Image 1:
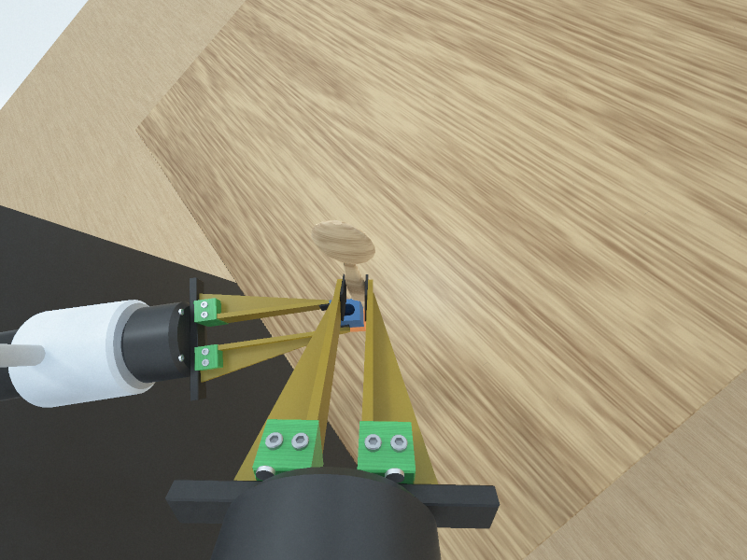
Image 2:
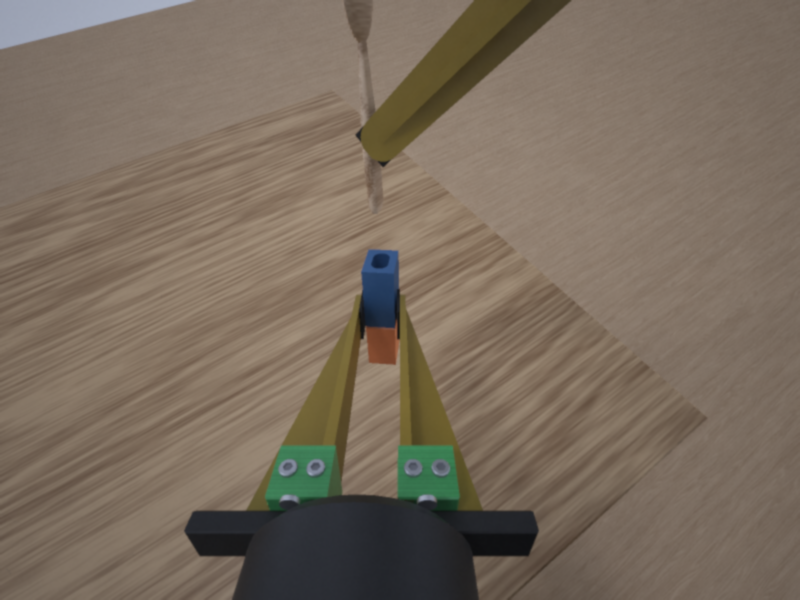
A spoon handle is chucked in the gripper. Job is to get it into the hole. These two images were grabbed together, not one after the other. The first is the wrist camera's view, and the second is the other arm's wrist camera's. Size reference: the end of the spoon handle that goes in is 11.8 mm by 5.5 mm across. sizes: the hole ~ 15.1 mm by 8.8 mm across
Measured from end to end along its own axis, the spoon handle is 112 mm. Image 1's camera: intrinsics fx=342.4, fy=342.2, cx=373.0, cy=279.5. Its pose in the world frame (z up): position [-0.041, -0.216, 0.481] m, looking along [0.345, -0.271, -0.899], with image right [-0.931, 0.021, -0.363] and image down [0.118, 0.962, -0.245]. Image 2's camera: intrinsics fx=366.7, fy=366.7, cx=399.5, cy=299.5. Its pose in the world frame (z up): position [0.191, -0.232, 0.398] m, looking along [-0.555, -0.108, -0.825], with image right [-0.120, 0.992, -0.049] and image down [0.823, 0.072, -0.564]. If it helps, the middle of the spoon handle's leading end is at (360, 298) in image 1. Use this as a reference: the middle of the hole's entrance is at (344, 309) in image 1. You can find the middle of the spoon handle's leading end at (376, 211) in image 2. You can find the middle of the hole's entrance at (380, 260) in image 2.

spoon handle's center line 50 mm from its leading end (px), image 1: (353, 275)
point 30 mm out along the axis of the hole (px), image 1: (338, 301)
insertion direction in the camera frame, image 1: [0.05, 0.27, 0.96]
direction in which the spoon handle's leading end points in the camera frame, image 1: [0.04, 0.31, 0.95]
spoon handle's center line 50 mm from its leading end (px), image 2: (367, 101)
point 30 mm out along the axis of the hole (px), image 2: (378, 205)
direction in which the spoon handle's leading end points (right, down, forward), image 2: [0.04, 0.80, 0.59]
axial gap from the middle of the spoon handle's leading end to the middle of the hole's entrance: 21.0 mm
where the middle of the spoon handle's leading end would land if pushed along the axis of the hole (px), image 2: (378, 247)
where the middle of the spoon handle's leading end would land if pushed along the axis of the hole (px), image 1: (362, 304)
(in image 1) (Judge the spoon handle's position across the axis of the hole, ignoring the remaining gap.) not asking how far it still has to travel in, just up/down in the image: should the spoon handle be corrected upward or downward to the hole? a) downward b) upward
a
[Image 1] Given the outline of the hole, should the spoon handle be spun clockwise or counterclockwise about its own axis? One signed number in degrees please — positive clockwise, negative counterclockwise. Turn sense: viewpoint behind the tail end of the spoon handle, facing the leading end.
-13.3
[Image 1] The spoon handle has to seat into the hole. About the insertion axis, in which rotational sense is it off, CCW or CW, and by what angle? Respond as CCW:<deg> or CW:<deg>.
CW:13.3
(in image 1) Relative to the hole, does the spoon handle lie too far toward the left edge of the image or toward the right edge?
It lies too far toward the right edge.
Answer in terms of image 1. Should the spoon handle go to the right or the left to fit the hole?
It should go to the left.
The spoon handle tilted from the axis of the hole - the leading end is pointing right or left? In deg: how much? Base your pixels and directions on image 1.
left, 0.6°
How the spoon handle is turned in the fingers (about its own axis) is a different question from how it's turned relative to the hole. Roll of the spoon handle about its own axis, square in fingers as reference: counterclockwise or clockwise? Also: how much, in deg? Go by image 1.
clockwise, 9.4°
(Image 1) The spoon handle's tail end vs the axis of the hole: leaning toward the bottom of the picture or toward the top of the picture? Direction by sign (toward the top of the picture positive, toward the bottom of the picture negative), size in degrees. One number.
2.2
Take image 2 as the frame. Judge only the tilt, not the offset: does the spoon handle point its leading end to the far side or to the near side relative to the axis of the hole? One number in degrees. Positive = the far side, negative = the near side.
-1.1
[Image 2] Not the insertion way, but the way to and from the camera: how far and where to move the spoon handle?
14.0 mm closer to the camera
